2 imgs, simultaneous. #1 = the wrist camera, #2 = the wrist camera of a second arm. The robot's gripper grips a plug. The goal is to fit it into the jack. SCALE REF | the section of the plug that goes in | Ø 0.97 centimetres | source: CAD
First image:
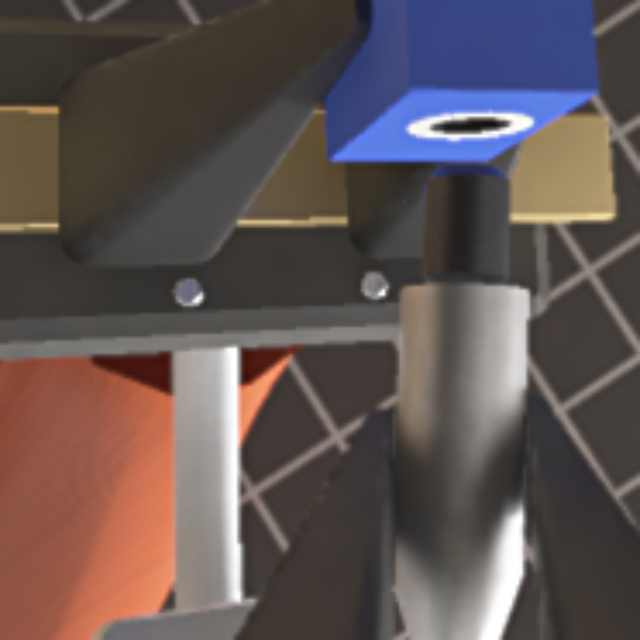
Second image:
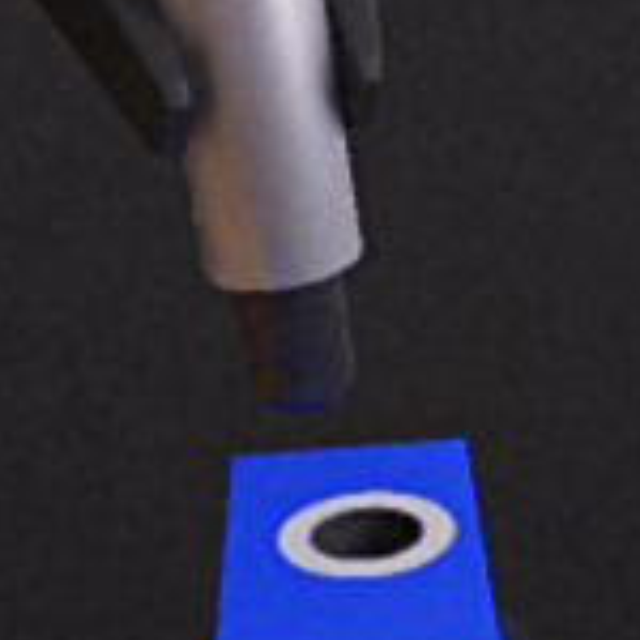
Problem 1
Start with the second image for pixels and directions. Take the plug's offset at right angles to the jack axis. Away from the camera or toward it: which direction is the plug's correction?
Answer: Toward the camera.
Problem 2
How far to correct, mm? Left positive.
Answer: -4.6 mm
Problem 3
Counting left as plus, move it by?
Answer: -4.6 mm
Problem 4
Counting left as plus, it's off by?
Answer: 4.6 mm
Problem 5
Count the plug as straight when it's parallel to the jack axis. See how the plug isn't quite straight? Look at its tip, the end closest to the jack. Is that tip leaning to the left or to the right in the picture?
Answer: Right
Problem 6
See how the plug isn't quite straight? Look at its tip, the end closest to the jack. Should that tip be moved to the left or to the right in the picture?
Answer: Left
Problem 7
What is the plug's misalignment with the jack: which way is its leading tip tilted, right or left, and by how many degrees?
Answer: Right, 5 degrees
